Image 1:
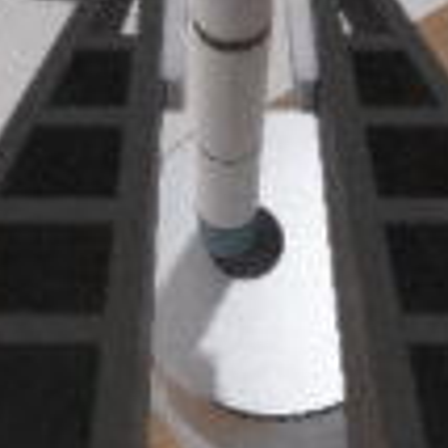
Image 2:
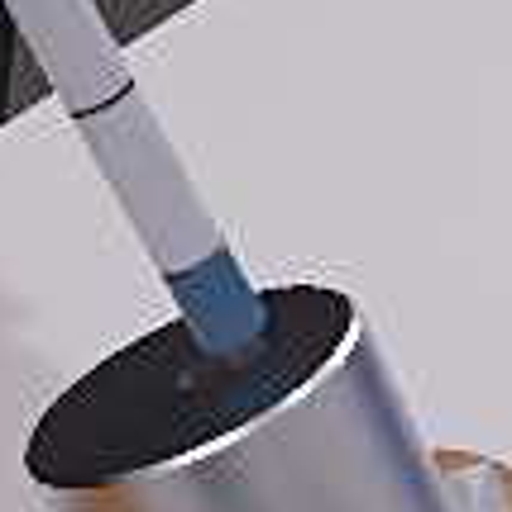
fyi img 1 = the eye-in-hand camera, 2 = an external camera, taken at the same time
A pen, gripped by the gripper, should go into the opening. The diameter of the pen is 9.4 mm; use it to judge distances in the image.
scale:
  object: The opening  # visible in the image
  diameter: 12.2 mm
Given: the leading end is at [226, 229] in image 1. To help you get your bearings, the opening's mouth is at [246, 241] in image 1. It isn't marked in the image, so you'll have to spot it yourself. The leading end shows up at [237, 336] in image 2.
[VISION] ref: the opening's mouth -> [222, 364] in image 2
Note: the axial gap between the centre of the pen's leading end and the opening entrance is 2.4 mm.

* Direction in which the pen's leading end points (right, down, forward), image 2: [0.44, 0.81, 0.39]
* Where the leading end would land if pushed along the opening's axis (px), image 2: [245, 352]
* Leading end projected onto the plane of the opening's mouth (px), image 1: [226, 234]
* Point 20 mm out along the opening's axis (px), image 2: [156, 233]

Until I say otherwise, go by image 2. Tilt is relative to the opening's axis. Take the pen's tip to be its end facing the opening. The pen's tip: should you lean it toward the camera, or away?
toward

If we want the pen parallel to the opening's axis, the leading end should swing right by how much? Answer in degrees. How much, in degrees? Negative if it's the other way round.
-3

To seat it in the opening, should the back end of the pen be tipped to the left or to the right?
right
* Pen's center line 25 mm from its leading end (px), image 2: [148, 179]

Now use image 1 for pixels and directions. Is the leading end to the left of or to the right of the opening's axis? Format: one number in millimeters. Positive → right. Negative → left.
-2.9

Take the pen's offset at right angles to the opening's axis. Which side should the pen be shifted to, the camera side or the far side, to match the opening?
The camera side, 1.5 mm.
